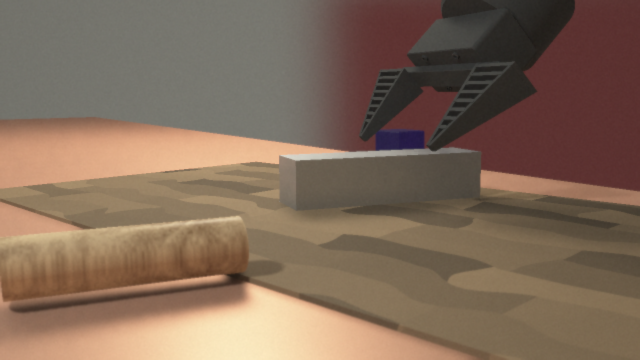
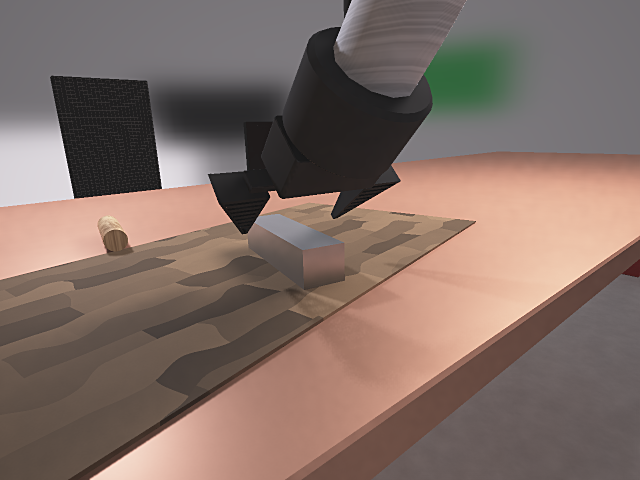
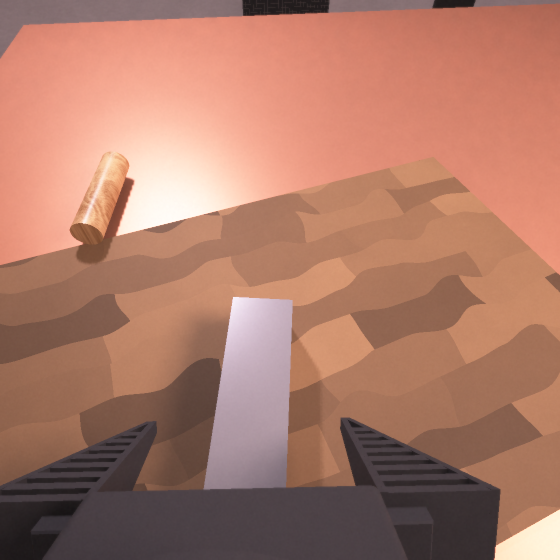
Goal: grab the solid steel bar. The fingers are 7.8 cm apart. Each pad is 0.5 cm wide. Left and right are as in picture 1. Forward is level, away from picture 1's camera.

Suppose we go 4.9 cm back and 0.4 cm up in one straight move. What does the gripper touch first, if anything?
Nothing
